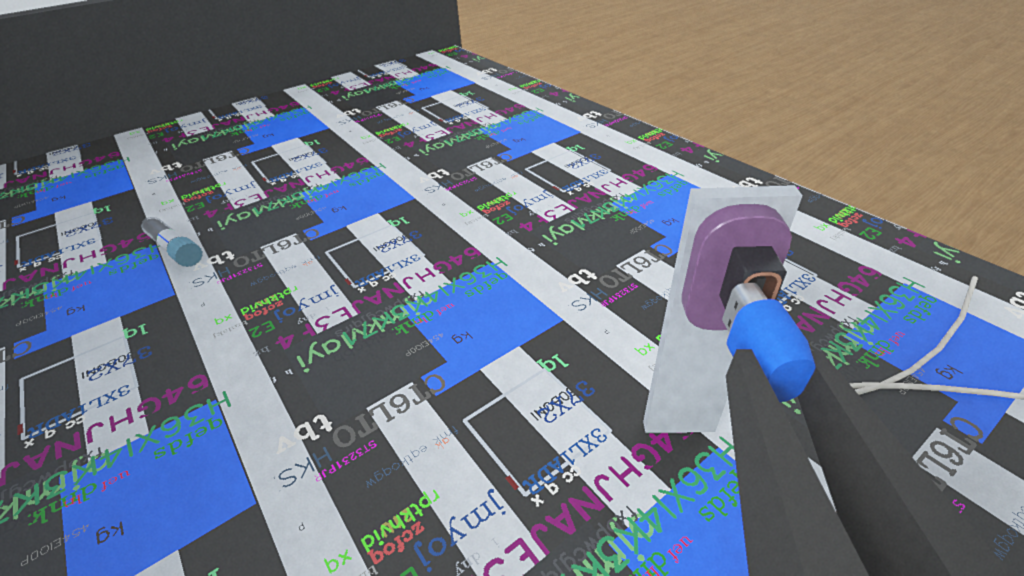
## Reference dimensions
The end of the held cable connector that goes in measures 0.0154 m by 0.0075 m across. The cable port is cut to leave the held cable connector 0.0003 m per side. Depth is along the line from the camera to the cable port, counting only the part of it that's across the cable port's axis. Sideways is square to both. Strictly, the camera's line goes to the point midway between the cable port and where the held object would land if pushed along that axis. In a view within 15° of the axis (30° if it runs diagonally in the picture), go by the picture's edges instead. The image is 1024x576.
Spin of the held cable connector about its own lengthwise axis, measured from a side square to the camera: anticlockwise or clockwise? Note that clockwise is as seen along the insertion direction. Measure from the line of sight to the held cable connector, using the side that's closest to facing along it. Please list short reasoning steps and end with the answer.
Across its leading end, its midline runs from (726, 304) to (752, 302)
Square to the camera, that would run from (727, 309) to (752, 296)
So it's rolled about 36° clockwise
So: clockwise

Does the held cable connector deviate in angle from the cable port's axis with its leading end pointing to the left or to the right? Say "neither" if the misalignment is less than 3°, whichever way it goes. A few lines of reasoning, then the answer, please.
Leading end at (739, 303)
20 mm back along its center line: (772, 356)
If it were straight, that would be at (763, 357)
The difference has a component of 7.8 px to the right
At about 4.25 px/mm, that's 7.8 / 4.25 = 1.8 mm
Its back end leans asin(1.8 / 20) = 5° that way, so its leading end points to the left
So: left

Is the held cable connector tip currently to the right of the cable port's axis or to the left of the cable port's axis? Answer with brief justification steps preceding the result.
Leading end at (739, 303), cable port at (757, 297)
Gap along the axis ≈ 0.6 mm
Pushed straight in, it lands at (739, 302)
Its miss has a component of 18.3 px to the left
Scale that way ≈ 3.82 px/mm
Offset = 18.3 / 3.82 = 4.8 mm
So: left
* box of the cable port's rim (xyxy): [737, 275, 777, 317]
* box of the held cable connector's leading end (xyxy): [722, 282, 758, 323]
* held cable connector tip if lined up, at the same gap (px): (757, 298)
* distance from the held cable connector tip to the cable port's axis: 4.8 mm
